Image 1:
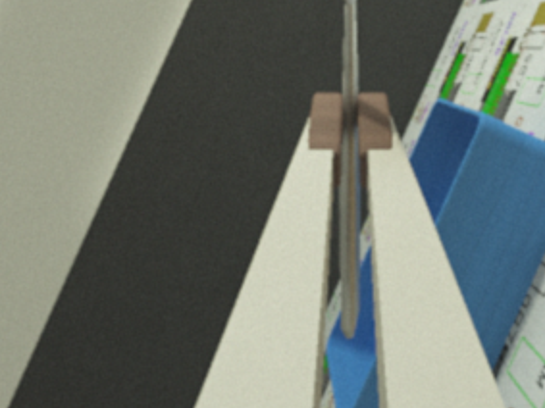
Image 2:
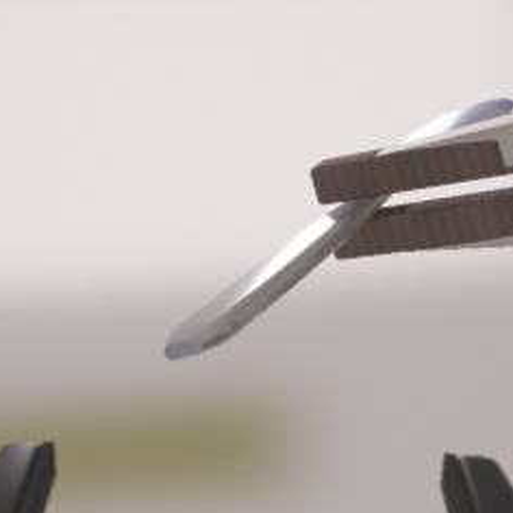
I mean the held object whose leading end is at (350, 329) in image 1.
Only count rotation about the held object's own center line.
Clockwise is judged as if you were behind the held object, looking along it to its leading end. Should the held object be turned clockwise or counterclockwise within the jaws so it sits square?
counterclockwise
